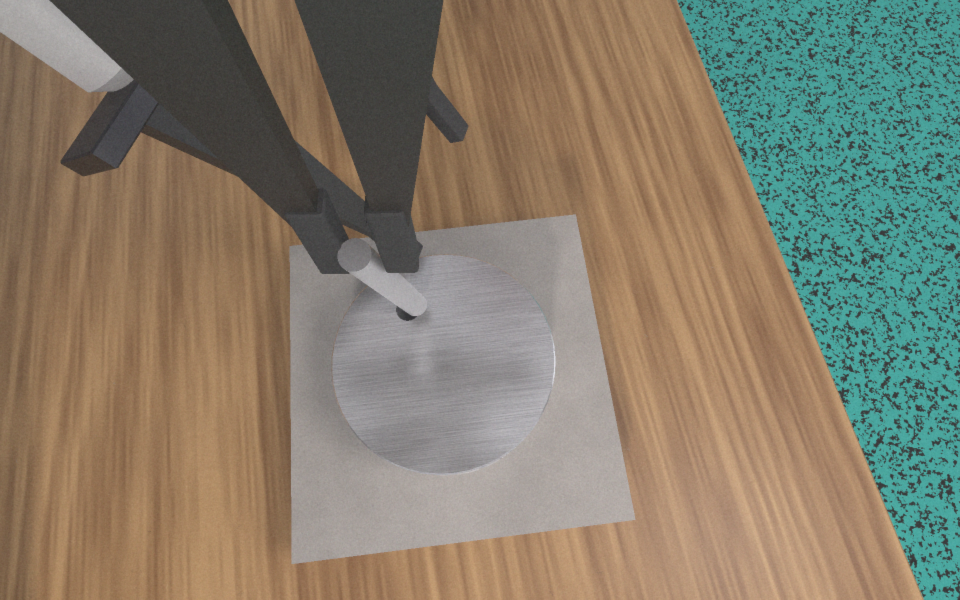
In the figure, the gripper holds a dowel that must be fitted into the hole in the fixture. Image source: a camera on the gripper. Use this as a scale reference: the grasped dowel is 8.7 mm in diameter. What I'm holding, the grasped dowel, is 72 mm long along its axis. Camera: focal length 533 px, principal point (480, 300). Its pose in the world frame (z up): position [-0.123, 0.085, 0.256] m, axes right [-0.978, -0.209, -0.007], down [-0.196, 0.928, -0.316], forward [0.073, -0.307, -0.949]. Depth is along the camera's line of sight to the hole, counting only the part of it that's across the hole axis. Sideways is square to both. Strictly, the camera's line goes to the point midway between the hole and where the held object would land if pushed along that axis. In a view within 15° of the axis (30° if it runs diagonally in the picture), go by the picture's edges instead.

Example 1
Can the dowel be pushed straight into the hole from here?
No. Swing the dowel's back end 8° right and 5° away from the camera, pivoting on its tip. Move the dowel 3.5 mm left and 2.0 mm away from the camera. Then guide it straight in.
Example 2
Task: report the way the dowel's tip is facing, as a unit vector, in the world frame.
[-0.06, -0.15, -0.99]
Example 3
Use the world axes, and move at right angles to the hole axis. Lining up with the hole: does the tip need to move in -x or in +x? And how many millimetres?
4.0 mm +x
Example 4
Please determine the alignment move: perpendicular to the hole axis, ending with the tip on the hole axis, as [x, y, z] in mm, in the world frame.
[4.0, 0.4, 0.0]
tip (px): (415, 304)
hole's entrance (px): (407, 309)
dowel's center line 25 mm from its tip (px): (399, 291)
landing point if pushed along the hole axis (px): (418, 310)
